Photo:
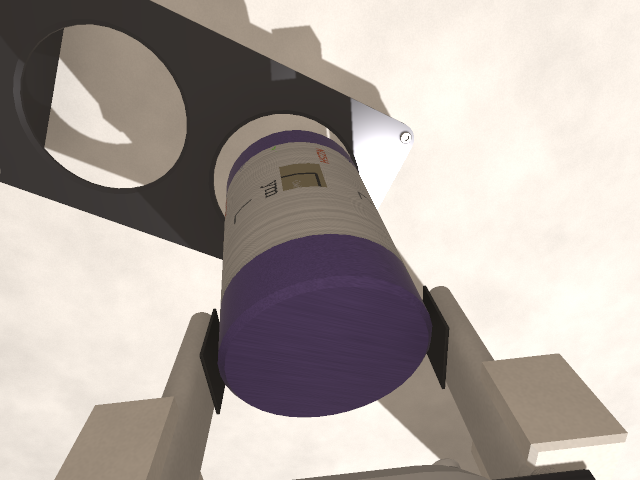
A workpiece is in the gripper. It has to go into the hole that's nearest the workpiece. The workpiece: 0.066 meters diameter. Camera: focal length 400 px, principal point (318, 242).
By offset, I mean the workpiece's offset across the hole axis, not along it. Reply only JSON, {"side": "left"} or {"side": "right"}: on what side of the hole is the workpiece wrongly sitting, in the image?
{"side": "right"}

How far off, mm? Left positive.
-4.3 mm

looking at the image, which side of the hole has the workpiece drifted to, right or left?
right

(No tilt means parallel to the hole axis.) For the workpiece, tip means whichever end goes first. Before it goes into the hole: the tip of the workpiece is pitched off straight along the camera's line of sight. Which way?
Toward the lens

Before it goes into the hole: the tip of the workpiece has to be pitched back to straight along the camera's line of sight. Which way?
Away from the lens

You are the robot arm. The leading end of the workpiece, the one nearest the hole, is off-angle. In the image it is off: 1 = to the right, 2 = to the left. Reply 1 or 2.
2

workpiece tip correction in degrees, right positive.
6

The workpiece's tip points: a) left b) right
a
